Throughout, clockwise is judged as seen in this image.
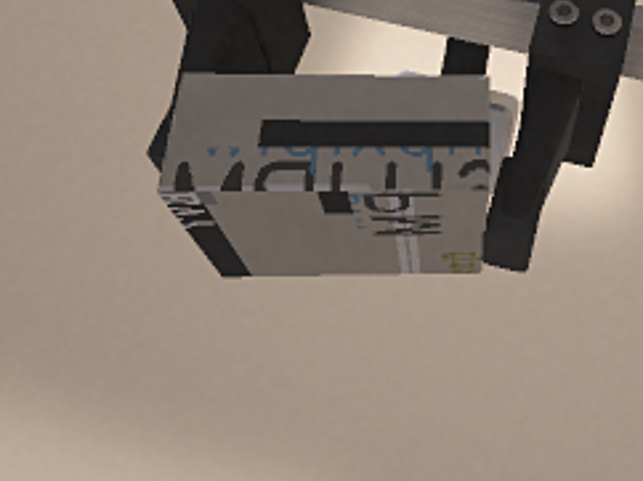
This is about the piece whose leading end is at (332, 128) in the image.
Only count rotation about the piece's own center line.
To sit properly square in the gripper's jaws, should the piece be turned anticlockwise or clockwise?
Clockwise
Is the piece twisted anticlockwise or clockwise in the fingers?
Anticlockwise
